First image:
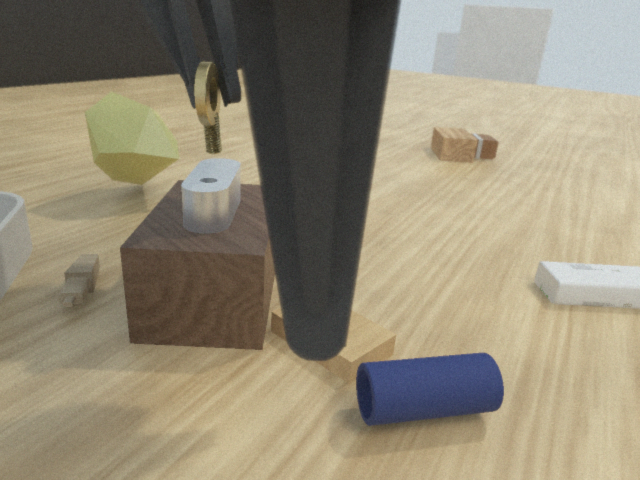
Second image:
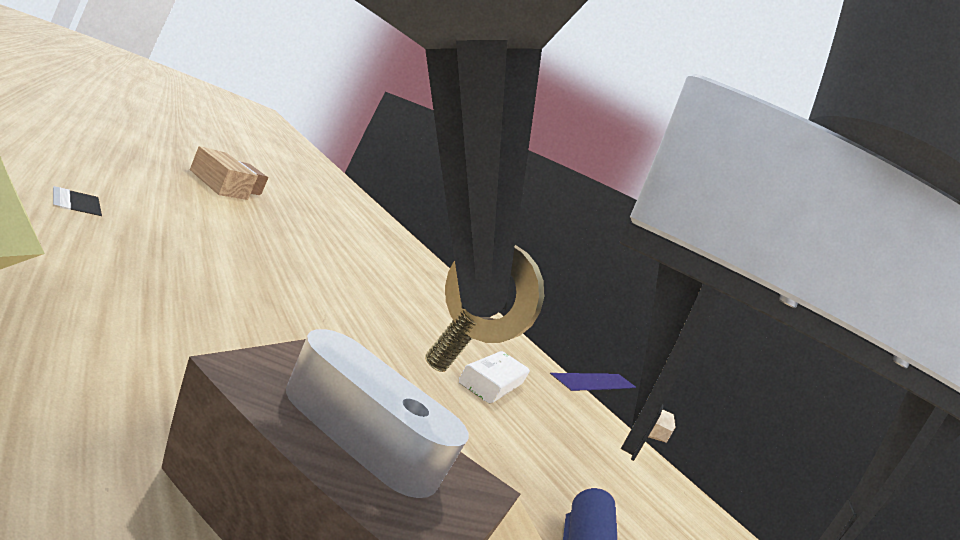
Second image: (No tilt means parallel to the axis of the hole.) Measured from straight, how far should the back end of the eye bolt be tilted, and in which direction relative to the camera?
6°, away from the camera
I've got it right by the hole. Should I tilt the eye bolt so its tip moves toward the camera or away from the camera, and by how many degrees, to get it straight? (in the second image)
Tip toward the camera, 6°
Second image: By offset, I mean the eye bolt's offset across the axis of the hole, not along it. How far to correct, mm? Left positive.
-0.9 mm
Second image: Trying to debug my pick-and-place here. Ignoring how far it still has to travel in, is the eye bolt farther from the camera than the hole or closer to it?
Farther
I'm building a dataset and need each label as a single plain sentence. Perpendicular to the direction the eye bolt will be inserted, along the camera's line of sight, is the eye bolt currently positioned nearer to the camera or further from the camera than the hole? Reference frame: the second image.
It is positioned further from the camera.
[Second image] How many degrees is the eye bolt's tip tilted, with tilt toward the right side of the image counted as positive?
-10°
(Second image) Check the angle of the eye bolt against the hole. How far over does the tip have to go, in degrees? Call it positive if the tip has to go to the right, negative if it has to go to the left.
+10°
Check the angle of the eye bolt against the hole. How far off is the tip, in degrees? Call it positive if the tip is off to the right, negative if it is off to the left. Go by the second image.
-10°
